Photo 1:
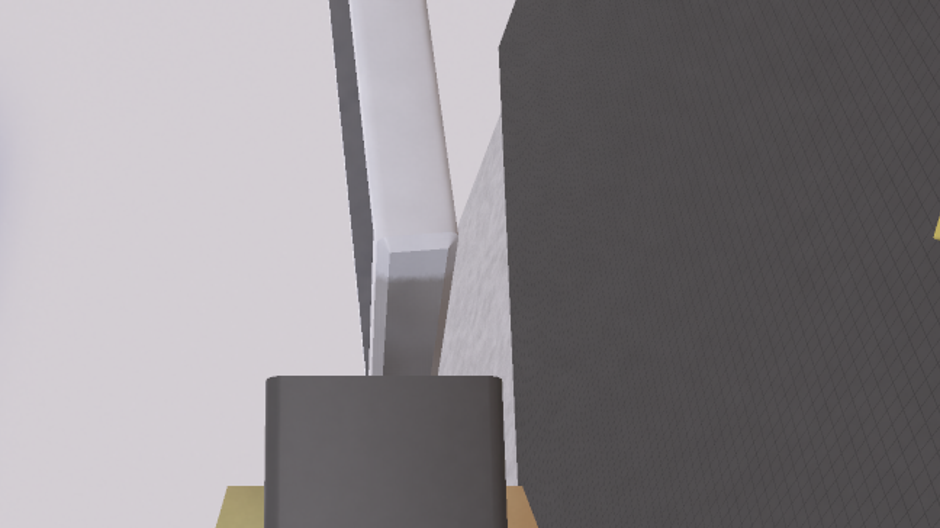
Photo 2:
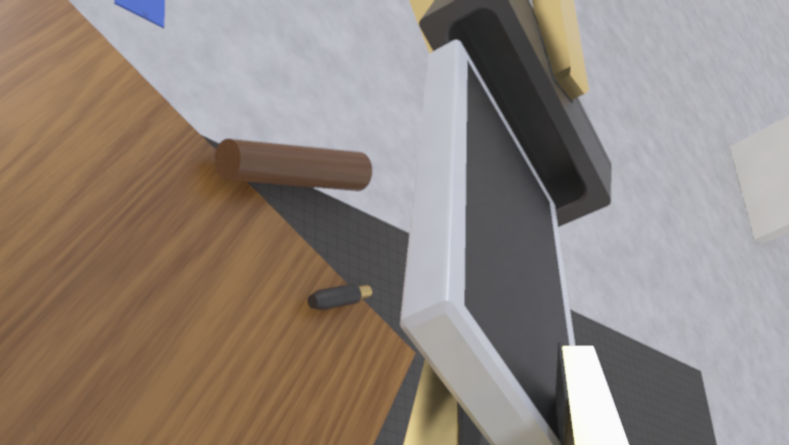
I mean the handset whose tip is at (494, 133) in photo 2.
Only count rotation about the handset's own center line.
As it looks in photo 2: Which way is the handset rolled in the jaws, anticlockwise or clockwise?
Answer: Anticlockwise
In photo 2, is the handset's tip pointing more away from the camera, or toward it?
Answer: Away
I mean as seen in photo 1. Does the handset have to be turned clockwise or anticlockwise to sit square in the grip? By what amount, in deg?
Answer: 29° anticlockwise
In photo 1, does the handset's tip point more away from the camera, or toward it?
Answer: Toward
